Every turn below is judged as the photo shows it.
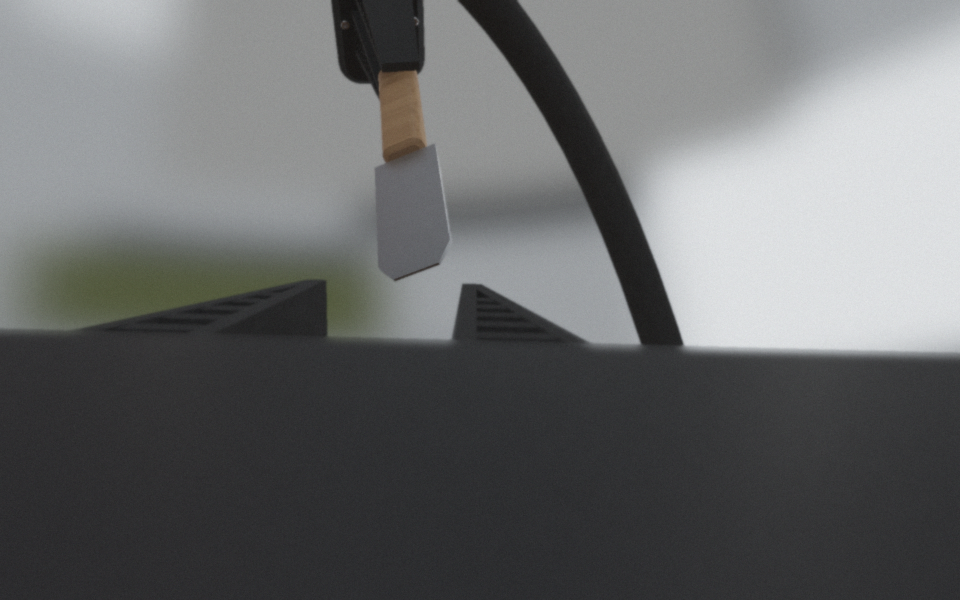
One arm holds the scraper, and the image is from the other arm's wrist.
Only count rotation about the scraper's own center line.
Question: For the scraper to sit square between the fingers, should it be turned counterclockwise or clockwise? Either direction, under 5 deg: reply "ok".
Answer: clockwise
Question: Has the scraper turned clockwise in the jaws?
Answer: no
